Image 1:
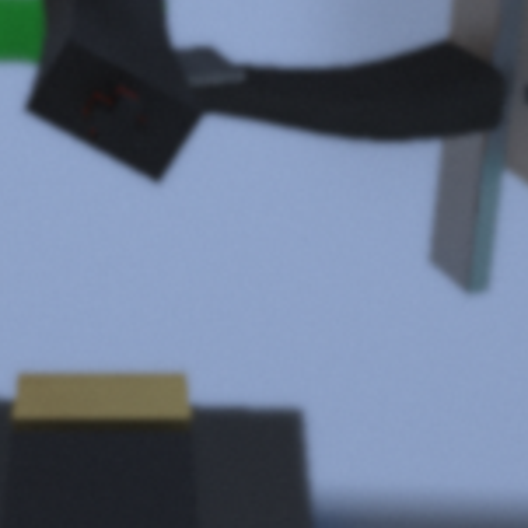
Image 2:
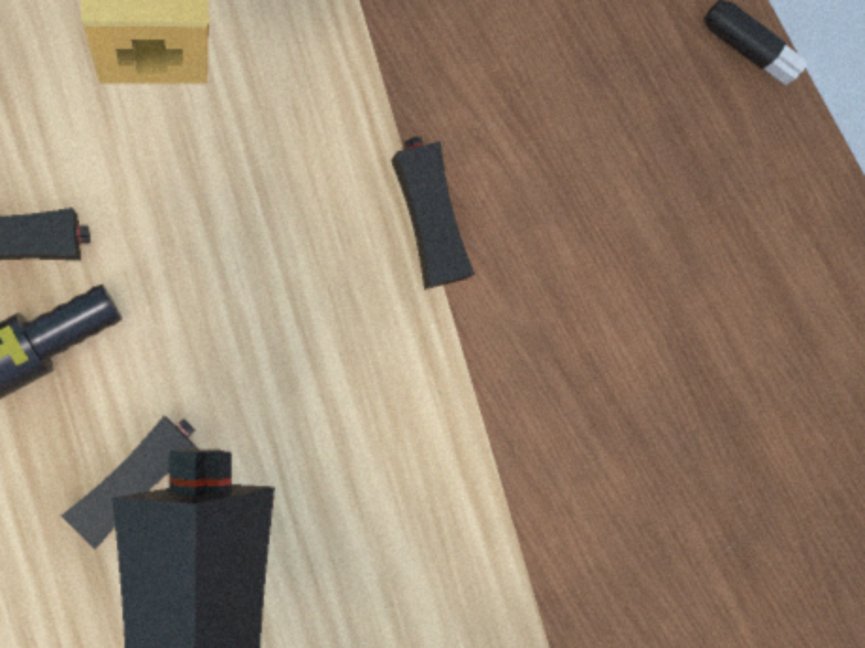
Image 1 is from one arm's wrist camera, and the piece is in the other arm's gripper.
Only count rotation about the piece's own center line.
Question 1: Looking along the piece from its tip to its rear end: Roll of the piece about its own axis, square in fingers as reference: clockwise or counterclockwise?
Clockwise

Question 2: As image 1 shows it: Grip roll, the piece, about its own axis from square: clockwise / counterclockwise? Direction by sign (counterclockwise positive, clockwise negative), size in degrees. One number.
-28
